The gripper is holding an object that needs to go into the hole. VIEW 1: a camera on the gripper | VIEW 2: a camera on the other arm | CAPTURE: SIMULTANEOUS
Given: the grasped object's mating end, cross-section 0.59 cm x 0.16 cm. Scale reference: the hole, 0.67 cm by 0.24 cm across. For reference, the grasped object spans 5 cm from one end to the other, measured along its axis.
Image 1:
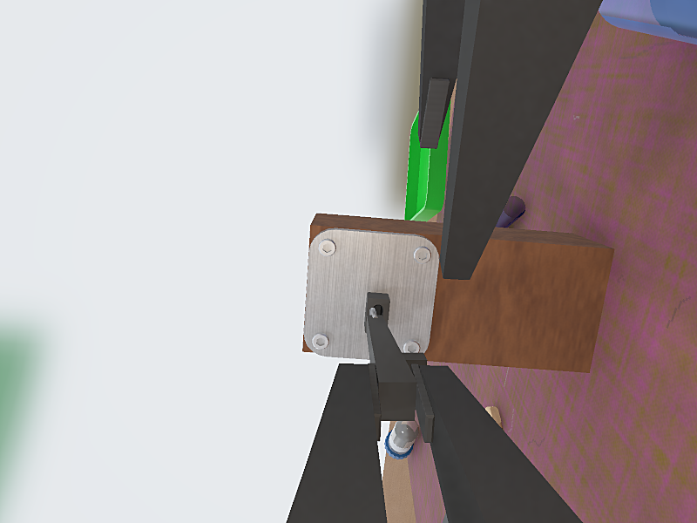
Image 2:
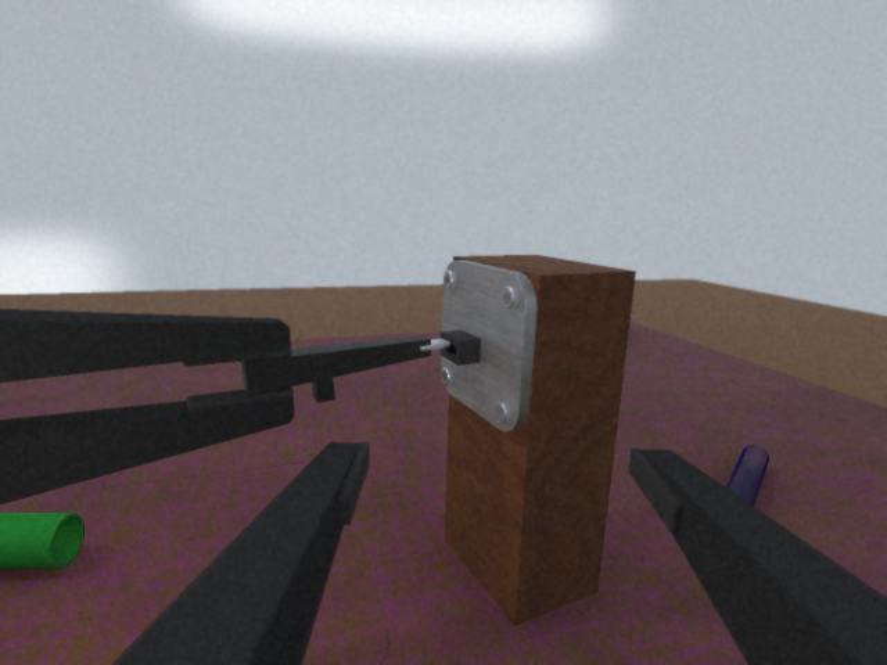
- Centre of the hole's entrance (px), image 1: x=377, y=316
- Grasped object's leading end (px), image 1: x=372, y=316
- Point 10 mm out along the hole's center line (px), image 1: x=379, y=328
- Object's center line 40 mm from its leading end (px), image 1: x=390, y=379
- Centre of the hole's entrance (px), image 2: x=449, y=348
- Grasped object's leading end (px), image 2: x=445, y=342
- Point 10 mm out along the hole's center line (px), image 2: x=414, y=352
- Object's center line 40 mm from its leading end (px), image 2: x=288, y=367
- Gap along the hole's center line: 1 mm
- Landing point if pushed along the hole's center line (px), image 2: x=449, y=342
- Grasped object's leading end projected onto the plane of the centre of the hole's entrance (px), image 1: x=372, y=315
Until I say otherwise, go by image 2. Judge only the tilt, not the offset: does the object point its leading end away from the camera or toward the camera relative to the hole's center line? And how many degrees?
Toward, 1 deg
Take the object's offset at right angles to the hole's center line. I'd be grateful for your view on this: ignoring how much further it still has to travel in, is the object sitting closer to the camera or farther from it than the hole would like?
closer
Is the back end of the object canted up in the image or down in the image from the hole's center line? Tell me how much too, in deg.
Down, 3 deg
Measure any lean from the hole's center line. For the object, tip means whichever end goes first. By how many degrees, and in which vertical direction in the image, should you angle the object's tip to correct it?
3° down
